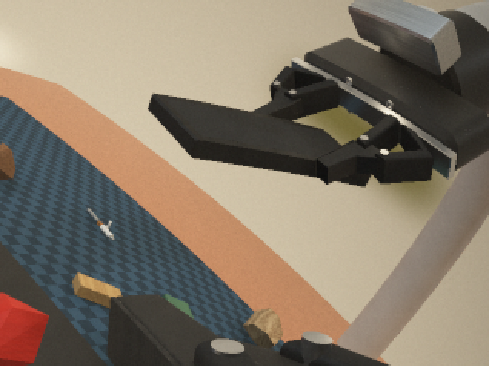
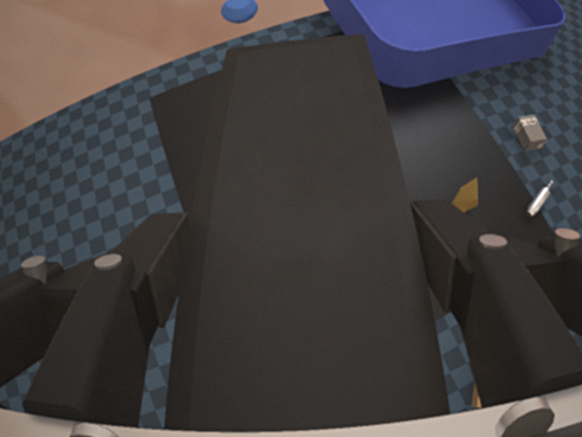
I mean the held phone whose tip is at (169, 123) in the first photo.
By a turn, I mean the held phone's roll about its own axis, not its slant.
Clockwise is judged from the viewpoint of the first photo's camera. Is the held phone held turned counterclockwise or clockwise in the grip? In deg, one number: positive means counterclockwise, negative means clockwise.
-5

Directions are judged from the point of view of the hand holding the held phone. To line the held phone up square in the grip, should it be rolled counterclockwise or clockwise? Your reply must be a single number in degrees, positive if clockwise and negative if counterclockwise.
5

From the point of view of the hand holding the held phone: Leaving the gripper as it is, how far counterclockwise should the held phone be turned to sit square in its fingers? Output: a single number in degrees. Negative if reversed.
-5

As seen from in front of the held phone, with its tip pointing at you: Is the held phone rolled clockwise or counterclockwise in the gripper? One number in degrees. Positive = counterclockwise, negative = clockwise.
-5
